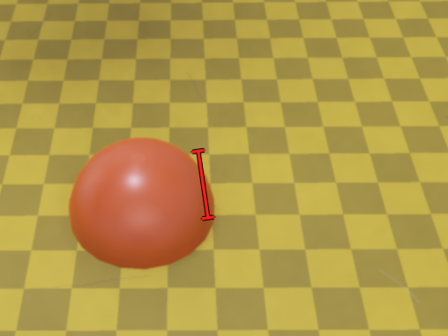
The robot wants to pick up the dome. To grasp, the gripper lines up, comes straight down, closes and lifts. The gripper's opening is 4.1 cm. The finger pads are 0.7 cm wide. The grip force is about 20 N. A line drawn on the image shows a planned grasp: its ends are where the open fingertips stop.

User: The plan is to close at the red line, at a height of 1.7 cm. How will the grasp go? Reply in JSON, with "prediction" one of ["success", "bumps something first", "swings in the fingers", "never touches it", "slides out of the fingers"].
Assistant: {"prediction": "slides out of the fingers"}
